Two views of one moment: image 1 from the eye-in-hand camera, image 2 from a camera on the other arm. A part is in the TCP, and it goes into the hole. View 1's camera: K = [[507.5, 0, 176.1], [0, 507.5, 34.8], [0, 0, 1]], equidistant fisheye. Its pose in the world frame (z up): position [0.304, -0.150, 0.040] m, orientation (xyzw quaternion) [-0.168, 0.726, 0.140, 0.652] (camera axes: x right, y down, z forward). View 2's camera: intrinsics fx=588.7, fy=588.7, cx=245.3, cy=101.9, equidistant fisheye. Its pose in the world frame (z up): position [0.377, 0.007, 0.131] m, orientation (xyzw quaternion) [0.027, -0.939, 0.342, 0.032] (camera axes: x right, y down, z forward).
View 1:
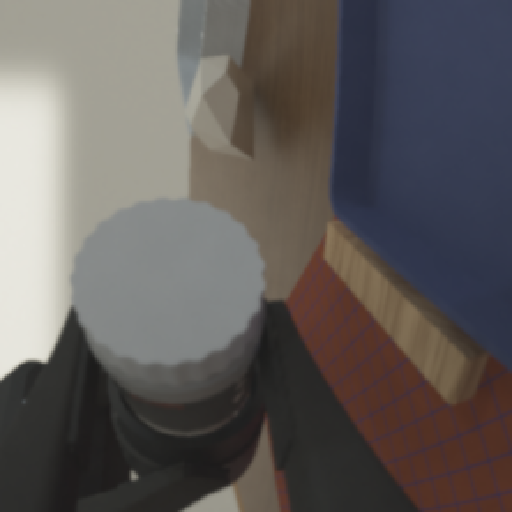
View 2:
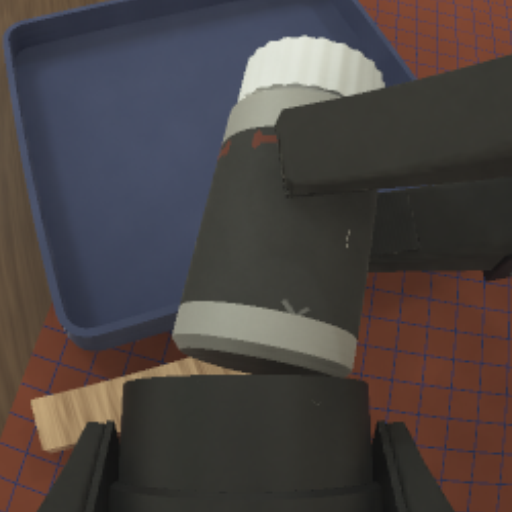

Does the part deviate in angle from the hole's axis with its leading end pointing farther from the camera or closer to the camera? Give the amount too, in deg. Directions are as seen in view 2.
Farther, 2°

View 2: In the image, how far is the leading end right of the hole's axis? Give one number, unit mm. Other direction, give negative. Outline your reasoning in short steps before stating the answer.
Leading end at (259, 367), hole at (245, 391)
Gap along the axis ≈ 4.4 mm
Pushed straight in, it lands at (259, 391)
Its miss has a component of 13.4 px right
Scale that way ≈ 5.55 px/mm
Offset = 13.4 / 5.55 = 2.4 mm
Answer: 2.4

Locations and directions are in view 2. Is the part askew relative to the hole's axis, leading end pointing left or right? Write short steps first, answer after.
Leading end at (259, 367)
50 mm back along its center line: (305, 135)
If it were straight, that would be at (256, 136)
The difference has a component of 48.0 px right
At about 4.61 px/mm, that's 48.0 / 4.61 = 10.4 mm
Its tail end leans asin(10.4 / 50) = 12° that way, so its leading end points left
Answer: Left

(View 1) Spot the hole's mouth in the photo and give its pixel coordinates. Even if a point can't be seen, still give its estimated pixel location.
(187, 378)

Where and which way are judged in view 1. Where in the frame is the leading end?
(187, 378)

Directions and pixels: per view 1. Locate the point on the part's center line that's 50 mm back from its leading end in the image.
(173, 308)

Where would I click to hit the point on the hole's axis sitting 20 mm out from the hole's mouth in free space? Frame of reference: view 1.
(185, 342)

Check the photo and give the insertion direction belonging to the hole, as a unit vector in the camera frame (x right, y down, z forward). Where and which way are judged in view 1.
[0.03, 0.92, 0.40]

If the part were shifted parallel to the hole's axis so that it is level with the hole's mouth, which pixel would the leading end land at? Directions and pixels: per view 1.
(187, 385)

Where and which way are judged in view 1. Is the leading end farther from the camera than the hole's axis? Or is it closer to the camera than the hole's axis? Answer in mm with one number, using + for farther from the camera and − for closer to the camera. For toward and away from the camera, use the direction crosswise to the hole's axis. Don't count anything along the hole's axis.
-2.4
